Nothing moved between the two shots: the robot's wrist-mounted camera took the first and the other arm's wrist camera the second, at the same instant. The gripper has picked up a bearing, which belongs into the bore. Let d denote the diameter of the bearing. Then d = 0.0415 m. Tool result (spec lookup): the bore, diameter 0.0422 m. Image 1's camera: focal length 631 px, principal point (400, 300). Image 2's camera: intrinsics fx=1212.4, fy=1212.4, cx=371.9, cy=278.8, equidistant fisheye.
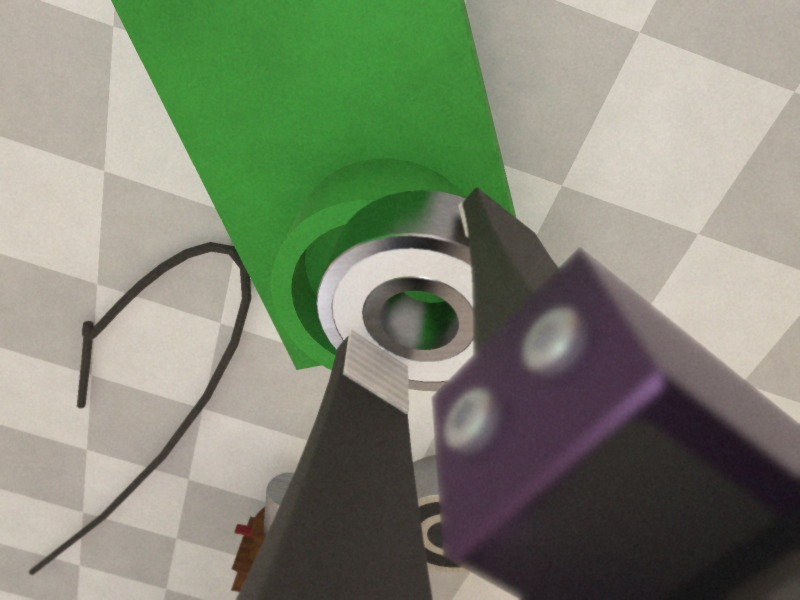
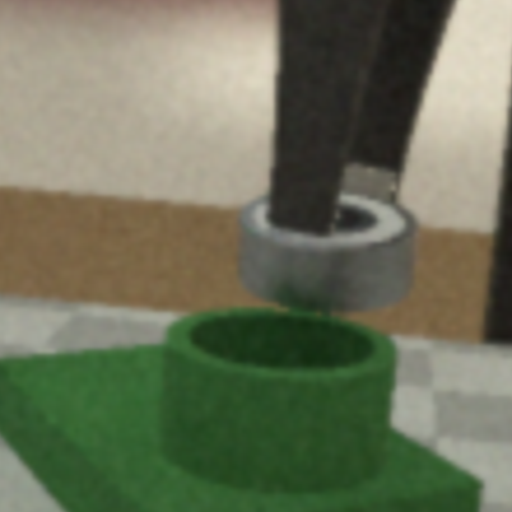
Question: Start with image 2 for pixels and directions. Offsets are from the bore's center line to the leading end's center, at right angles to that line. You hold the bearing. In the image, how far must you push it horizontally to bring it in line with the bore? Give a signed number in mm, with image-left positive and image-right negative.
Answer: +9 mm
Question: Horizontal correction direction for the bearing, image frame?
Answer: left
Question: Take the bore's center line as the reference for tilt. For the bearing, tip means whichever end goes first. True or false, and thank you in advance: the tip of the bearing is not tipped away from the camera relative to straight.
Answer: False
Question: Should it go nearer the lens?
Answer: Yes
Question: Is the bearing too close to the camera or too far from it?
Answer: Too far
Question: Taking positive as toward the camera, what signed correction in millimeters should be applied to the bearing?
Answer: +17 mm
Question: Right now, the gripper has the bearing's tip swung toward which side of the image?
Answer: Right
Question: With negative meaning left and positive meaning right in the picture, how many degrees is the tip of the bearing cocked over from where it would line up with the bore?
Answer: 1.9°
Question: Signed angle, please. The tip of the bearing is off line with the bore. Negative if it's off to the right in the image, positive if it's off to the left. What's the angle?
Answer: -1.9°
